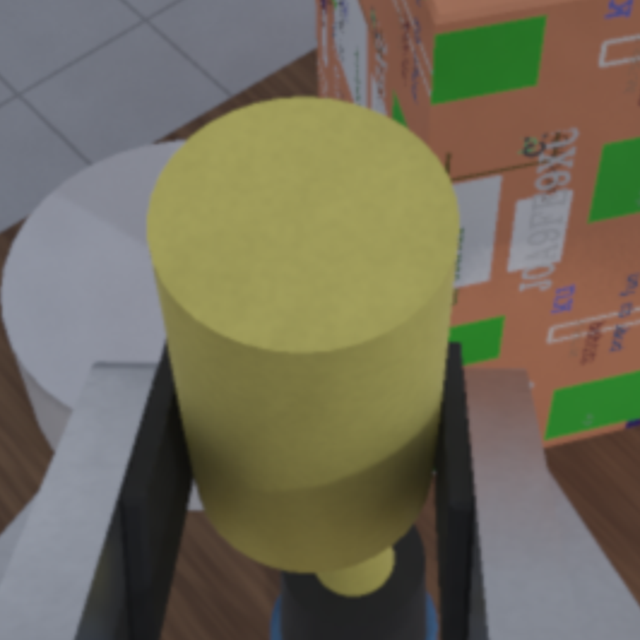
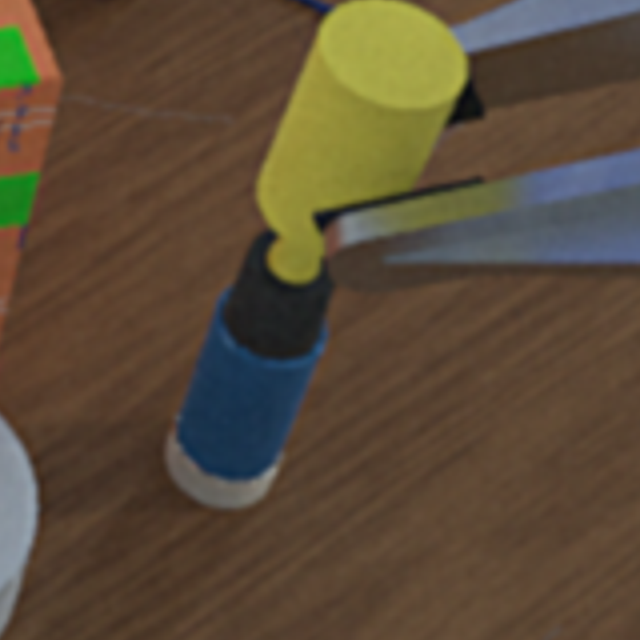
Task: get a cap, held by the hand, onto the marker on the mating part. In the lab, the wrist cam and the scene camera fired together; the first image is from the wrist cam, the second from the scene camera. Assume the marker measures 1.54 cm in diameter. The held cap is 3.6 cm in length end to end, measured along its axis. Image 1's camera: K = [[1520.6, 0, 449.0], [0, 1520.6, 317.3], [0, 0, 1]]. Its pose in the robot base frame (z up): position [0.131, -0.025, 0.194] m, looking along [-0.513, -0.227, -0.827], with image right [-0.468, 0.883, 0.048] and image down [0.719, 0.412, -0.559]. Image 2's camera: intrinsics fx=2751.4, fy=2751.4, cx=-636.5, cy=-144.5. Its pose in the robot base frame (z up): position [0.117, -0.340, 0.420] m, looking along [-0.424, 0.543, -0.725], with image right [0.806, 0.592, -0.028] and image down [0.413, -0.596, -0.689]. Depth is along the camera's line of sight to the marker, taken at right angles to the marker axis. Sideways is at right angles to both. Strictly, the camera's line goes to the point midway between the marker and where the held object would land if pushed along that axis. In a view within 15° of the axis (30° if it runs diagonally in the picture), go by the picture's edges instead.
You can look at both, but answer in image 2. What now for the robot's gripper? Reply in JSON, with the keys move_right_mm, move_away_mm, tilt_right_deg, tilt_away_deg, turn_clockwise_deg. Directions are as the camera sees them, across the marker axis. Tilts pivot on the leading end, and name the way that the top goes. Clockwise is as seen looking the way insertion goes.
{"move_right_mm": -1.4, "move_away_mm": 2.9, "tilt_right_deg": -2, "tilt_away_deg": -1, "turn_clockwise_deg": 0}
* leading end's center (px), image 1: (314, 462)
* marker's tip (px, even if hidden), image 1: (352, 506)
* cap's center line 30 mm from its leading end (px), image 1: (306, 267)
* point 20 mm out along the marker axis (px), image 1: (351, 391)
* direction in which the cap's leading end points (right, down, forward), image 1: [-0.06, 0.52, 0.85]
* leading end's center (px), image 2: (325, 204)
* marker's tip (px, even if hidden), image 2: (308, 221)
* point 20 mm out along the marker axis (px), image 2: (338, 141)
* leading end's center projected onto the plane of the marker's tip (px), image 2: (312, 238)
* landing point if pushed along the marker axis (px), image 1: (316, 509)
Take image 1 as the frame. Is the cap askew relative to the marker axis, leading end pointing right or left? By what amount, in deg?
0 degrees
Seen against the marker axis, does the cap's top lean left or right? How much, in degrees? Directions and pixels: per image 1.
0 degrees
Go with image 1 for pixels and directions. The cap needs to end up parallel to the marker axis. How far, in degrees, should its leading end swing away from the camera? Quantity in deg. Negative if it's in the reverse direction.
-2
